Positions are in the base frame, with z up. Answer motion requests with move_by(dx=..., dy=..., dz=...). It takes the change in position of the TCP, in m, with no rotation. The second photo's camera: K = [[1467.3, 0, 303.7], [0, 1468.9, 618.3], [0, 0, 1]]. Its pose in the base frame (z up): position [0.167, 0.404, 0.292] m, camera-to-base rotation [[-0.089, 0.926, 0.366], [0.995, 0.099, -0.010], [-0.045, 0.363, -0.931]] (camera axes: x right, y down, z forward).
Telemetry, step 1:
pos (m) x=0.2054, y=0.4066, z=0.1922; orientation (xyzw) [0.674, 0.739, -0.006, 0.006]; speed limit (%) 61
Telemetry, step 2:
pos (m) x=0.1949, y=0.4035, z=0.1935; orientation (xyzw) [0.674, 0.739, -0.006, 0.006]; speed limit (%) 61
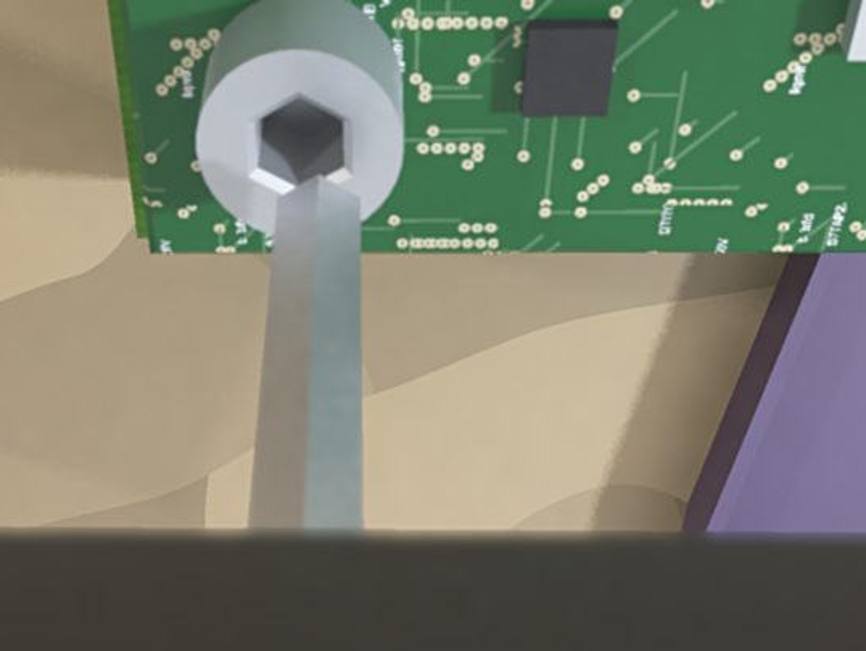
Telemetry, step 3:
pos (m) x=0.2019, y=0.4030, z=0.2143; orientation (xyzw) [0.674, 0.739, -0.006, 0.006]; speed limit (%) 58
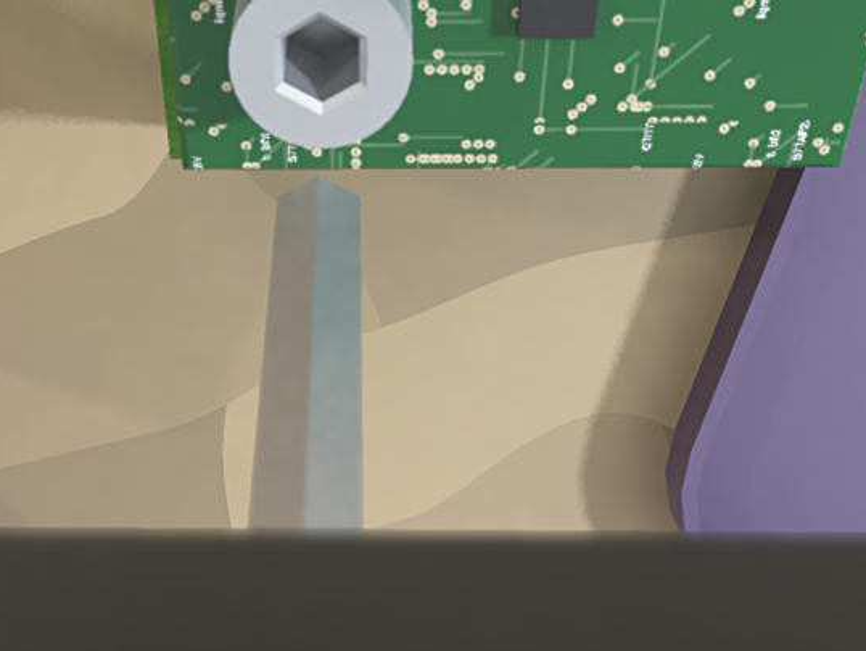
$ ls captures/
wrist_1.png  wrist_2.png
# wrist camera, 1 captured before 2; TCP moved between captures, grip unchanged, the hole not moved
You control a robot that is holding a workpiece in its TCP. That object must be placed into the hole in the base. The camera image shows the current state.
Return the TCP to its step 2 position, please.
move_by(dx=-0.0070, dy=0.0005, dz=-0.0208)

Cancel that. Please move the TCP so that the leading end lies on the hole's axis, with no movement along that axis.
move_by(dx=0.0001, dy=-0.0007, dz=0.0000)
